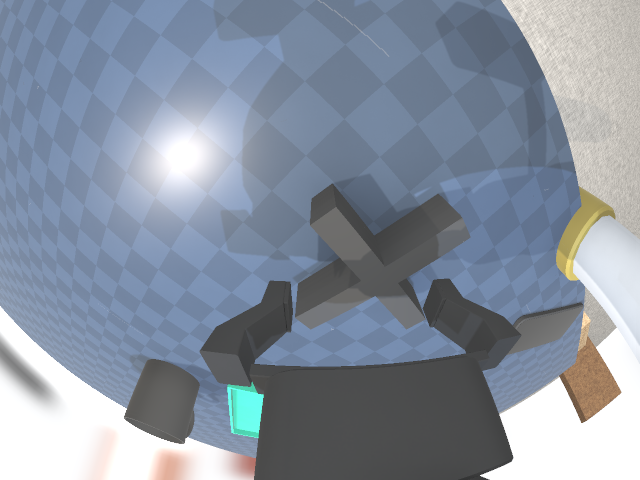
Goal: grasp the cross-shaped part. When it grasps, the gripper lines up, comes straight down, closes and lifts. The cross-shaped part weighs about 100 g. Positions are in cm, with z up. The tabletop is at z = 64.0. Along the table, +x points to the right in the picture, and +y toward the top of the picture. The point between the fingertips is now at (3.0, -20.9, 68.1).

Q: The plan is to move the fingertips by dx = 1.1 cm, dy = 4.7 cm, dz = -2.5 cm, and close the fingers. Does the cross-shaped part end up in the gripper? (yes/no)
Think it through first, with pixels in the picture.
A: Open fingertips: (311, 200) and (446, 204)
Their height above the table: 1.6 cm
Way in: a finger hits the cross-shaped part at (460, 218).
Answer: no

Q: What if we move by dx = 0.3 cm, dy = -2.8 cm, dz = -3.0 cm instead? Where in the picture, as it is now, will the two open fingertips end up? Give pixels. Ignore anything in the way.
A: (301, 295) and (408, 294)

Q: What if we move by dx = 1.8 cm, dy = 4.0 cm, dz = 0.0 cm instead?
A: (325, 235) and (473, 237)

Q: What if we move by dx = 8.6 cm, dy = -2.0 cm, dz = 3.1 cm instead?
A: (444, 353) and (535, 333)

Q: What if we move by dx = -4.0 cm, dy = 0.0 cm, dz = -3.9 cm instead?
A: (239, 256) and (353, 257)
